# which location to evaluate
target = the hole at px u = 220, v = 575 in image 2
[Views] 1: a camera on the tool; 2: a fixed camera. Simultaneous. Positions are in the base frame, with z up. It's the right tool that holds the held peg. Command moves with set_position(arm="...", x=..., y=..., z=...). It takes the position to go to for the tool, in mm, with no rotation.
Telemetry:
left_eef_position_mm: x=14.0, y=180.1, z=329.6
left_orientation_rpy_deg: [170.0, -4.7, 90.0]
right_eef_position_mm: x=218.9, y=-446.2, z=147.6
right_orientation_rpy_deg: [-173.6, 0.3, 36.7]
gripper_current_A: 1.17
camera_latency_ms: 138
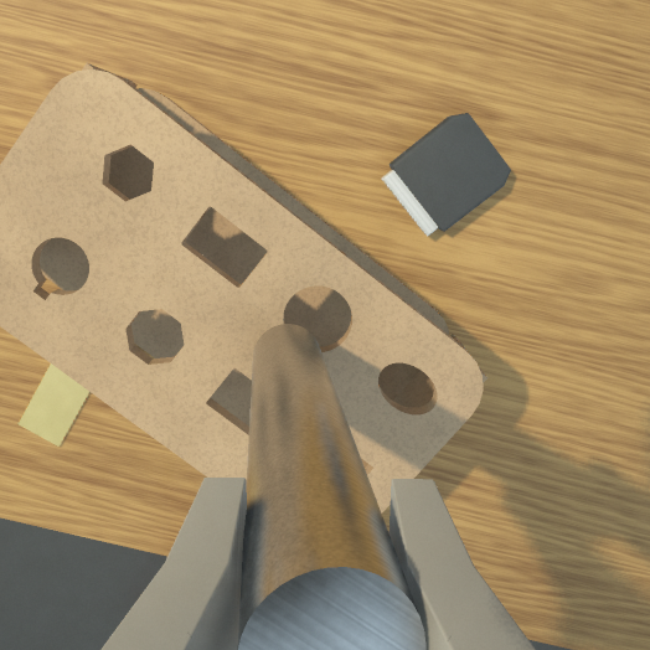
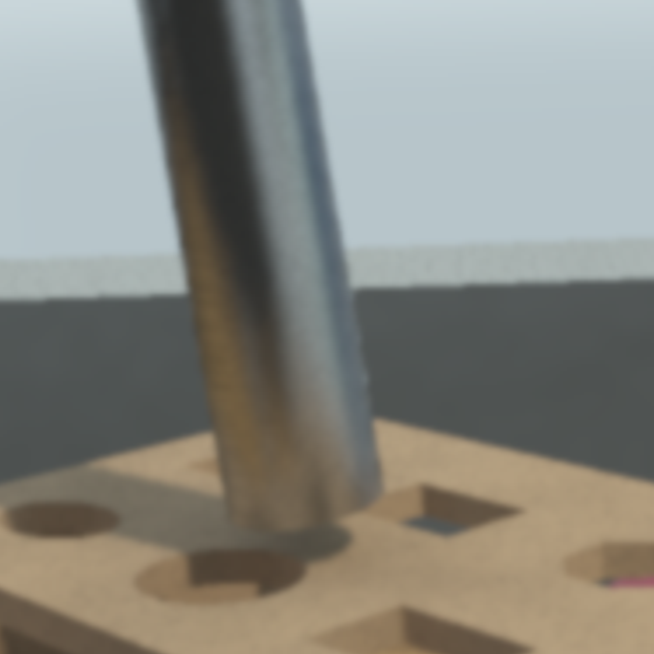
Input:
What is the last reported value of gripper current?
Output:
1.17 A
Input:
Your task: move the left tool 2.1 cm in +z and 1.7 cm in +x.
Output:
set_position(arm="left", x=31.0, y=180.1, z=350.6)
